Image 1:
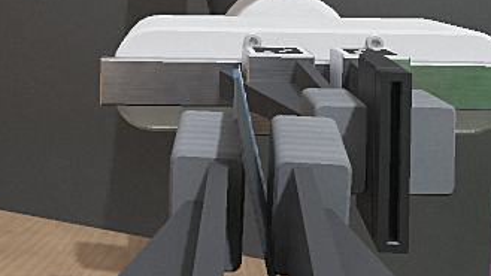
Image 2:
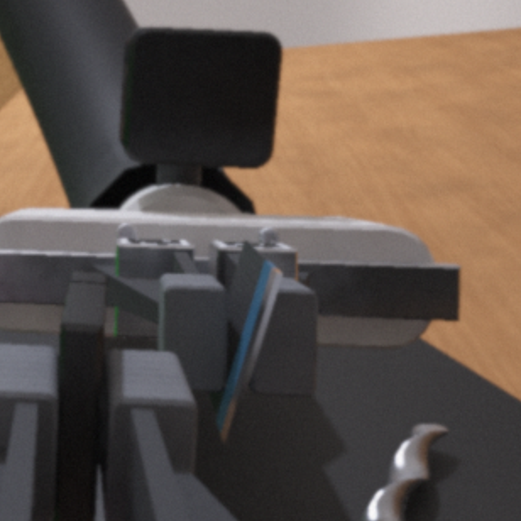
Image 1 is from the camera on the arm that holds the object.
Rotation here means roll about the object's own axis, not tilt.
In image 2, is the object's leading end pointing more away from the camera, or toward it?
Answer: toward

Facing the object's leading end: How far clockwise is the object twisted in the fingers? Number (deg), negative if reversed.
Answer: 14

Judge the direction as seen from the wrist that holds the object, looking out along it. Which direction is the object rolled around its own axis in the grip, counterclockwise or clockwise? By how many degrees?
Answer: 14° counterclockwise

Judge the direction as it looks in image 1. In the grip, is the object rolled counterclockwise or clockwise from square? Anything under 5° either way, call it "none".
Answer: counterclockwise

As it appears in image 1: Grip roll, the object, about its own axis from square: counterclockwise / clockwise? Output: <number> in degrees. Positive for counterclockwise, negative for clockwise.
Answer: 14
